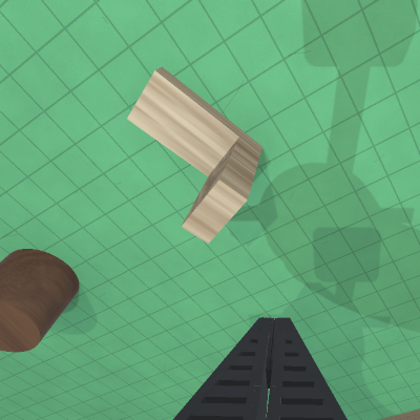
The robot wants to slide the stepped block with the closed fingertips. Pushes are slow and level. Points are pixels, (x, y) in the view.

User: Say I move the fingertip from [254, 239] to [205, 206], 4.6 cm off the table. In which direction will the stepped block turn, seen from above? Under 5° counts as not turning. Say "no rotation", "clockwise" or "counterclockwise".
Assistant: clockwise
